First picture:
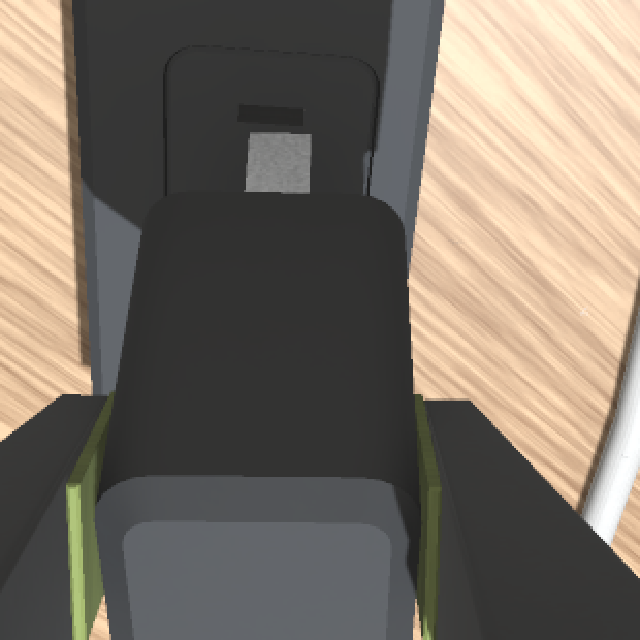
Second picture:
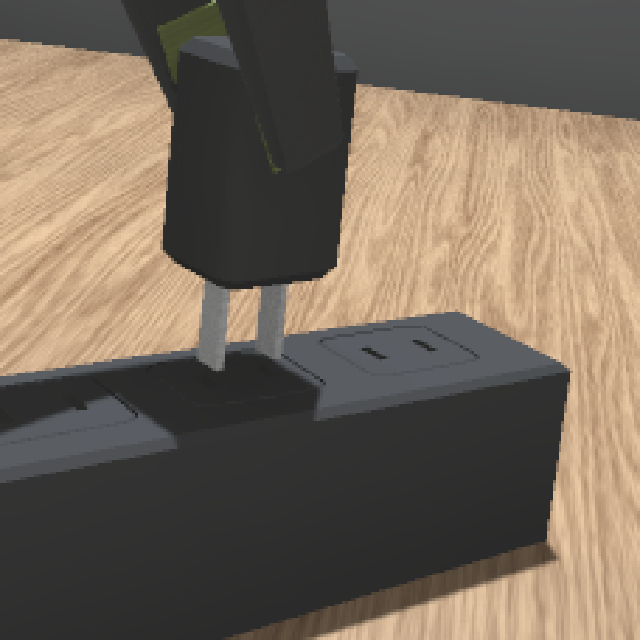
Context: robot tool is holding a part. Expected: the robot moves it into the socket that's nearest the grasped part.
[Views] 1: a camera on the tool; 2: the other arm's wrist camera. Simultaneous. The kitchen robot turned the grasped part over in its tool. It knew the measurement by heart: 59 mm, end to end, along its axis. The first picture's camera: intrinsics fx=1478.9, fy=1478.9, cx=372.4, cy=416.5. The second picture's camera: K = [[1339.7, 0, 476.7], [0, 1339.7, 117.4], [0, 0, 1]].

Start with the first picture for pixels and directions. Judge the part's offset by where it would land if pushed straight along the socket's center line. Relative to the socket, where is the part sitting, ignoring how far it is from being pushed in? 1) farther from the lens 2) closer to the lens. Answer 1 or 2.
1
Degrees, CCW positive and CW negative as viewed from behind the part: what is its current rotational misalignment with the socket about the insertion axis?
3°
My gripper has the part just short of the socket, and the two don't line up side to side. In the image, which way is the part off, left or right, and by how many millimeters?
Right, 1.5 mm
